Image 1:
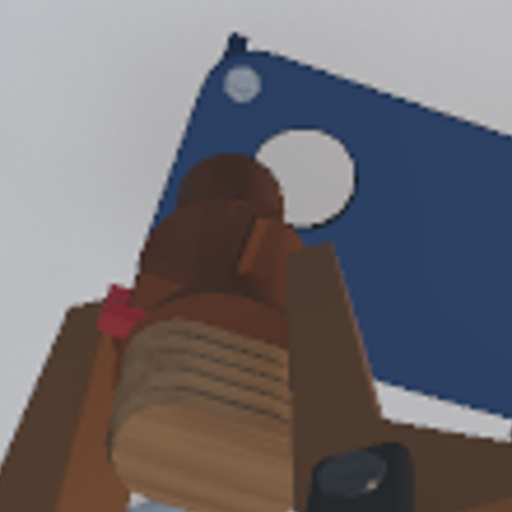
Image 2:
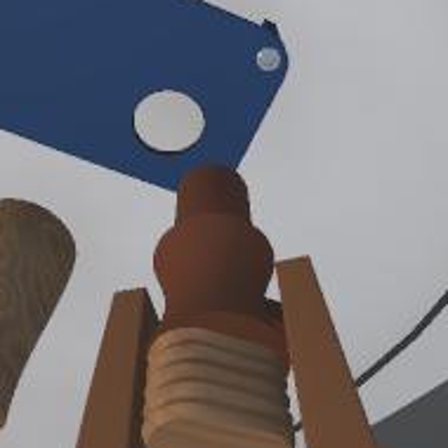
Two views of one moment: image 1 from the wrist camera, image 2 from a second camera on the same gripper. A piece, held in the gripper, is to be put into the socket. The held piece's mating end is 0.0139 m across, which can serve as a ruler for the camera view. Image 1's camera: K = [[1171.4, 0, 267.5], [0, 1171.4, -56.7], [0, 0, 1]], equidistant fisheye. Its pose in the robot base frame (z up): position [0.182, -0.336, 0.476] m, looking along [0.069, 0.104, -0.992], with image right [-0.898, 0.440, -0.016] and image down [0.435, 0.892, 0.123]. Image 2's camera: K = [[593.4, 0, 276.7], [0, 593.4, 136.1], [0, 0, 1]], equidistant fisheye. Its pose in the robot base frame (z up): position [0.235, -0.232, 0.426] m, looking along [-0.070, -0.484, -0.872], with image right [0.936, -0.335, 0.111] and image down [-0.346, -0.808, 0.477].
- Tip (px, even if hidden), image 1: [230, 199]
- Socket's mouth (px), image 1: [302, 180]
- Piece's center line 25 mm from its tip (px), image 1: [223, 286]
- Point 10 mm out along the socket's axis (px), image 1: [303, 202]
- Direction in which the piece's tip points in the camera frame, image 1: [0.00, -0.19, 0.98]
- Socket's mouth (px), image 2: [168, 124]
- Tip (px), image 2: [212, 193]
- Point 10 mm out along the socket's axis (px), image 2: [166, 146]
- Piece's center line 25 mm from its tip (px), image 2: [214, 272]
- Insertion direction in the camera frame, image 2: [-0.11, -0.48, 0.87]
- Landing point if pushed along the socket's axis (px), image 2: [211, 142]
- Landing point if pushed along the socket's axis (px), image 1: [237, 153]
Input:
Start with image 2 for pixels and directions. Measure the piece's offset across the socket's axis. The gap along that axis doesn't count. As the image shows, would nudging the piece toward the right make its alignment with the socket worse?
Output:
Yes
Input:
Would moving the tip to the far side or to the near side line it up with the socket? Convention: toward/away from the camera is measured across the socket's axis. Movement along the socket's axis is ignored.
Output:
Near side
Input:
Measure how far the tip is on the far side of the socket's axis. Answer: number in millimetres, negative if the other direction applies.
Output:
4
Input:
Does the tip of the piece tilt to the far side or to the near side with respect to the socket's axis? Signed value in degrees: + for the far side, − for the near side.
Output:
4
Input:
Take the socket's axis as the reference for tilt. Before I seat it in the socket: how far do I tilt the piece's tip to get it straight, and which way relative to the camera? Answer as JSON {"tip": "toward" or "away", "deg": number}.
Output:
{"tip": "toward", "deg": 4}
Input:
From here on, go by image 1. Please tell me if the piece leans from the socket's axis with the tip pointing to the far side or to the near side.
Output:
Near side
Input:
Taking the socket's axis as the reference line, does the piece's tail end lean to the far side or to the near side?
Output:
Far side
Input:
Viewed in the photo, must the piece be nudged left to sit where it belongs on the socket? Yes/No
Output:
No
